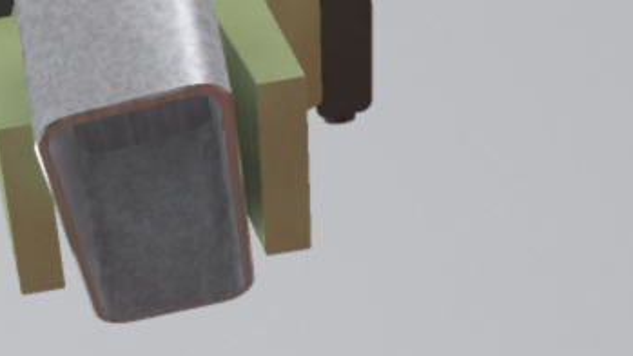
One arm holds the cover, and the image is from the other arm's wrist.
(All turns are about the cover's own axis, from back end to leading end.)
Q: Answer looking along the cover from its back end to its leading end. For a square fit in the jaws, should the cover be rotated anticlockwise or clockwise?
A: anticlockwise

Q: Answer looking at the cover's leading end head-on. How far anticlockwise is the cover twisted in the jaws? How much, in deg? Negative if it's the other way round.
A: 7

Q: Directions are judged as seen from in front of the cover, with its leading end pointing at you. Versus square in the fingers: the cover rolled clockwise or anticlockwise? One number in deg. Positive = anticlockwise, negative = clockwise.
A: 7

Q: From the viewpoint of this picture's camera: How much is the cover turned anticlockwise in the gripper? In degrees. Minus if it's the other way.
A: 7
